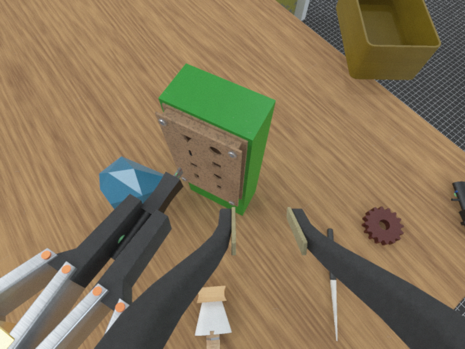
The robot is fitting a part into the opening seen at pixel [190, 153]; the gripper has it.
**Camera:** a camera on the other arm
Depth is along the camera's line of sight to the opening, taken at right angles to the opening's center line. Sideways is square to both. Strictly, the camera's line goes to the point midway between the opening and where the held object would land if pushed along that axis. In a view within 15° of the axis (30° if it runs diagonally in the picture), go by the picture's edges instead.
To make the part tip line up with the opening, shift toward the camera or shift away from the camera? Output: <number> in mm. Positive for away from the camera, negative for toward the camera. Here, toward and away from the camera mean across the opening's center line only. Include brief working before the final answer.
Leading end at (181, 170), opening at (190, 153)
Gap along the axis ≈ 17.4 mm
Pushed straight in, it lands at (194, 150)
Its miss has a component of 3.8 px toward the camera
Scale that way ≈ 0.49 px/mm
Offset = 3.8 / 0.49 = 7.8 mm
Final answer: 7.8
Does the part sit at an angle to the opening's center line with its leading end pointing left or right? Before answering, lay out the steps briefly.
Leading end at (181, 170)
50 mm back along its center line: (137, 231)
If it were straight, that would be at (139, 232)
The difference has a component of 2.3 px left
At about 1.59 px/mm, that's 2.3 / 1.59 = 1.4 mm
Its rear end leans asin(1.4 / 50) = 2° that way, so its leading end points right
Final answer: Right
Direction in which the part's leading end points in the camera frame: [0.50, -0.79, 0.35]
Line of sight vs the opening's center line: 69°
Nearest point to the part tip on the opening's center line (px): (177, 171)
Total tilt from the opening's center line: 2°
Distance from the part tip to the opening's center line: 7.9 mm
